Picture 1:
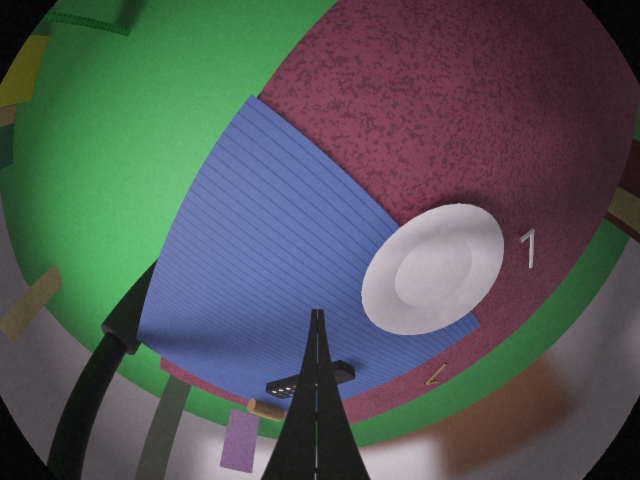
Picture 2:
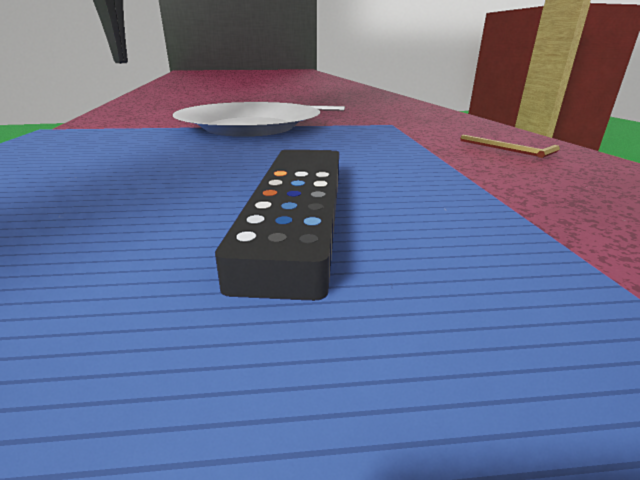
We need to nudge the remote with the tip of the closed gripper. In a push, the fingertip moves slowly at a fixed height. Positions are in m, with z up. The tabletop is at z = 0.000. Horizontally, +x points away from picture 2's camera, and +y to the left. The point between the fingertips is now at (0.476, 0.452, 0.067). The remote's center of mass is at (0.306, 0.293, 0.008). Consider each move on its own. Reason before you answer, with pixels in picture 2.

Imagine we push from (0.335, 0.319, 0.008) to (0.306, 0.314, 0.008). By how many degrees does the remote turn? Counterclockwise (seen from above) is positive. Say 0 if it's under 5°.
Center of mass: (297, 200)
Path: (256, 182) to (256, 200)
Looking along the push, its line passes 0.021 m right of the center of mass.
The fingertip meets that side 77° from head-on, so it slides along it, and the force ends up near the center of mass.
Answer: 0

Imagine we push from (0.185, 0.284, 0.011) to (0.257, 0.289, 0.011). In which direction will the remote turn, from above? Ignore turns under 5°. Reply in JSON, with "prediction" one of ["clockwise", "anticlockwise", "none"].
Center of mass: (297, 200)
Path: (306, 371) to (299, 237)
The line of the push goes through the center of mass.
That leaves almost no lever to turn it.
Answer: {"prediction": "none"}
